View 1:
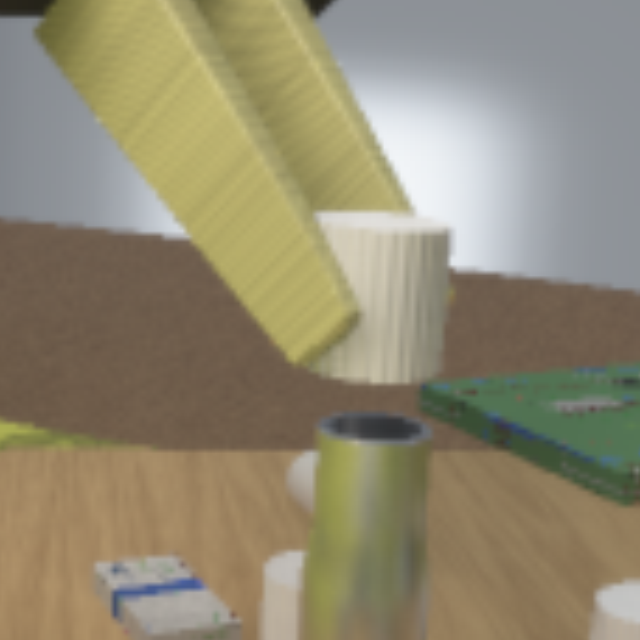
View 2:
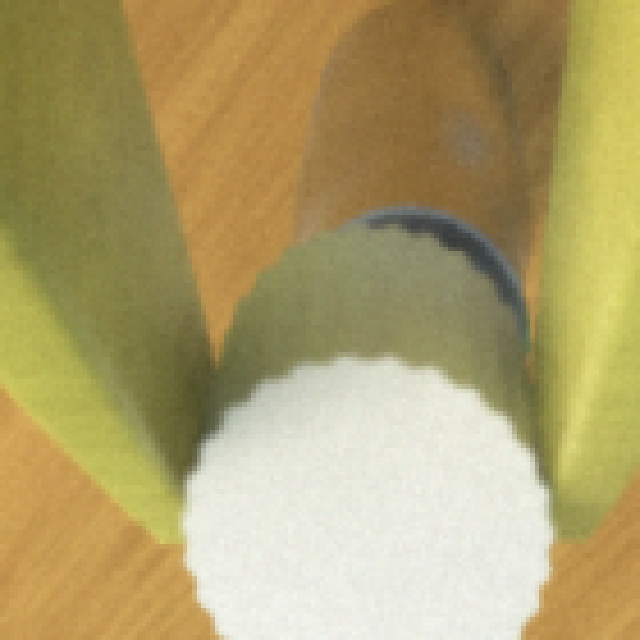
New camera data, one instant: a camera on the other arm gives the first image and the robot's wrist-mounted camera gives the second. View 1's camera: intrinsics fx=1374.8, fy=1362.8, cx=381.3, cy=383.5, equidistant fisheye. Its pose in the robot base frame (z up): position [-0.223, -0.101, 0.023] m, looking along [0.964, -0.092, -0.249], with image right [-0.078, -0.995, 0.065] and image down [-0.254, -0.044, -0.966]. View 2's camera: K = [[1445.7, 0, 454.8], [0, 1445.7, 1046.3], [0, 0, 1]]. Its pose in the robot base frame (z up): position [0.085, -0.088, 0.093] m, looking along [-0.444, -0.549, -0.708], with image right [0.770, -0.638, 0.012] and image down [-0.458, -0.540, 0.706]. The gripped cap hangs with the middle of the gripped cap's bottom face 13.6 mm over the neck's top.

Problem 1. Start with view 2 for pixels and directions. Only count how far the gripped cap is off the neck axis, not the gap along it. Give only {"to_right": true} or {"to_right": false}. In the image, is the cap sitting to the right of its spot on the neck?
{"to_right": false}

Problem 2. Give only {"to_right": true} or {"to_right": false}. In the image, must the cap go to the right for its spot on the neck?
{"to_right": true}

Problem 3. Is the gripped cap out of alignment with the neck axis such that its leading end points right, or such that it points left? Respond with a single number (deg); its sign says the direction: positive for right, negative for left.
-0.6

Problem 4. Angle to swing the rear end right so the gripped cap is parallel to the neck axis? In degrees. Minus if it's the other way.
-0.6
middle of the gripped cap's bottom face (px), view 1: (370, 366)
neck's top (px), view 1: (375, 426)
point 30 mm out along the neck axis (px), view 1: (385, 286)
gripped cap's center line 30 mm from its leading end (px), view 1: (381, 221)
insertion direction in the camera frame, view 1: [-0.07, 0.97, 0.25]
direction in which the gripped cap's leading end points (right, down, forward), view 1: [-0.08, 0.97, 0.25]
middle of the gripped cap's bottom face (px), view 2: (375, 394)
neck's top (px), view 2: (409, 343)
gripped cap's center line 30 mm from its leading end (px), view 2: (368, 547)
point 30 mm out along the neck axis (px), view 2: (405, 472)
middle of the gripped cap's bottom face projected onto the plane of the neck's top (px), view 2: (379, 341)
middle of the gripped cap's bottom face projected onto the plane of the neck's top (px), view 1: (366, 429)

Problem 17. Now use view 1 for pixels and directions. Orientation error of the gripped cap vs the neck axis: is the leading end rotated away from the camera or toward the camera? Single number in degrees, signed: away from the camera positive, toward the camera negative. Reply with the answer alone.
-0.2
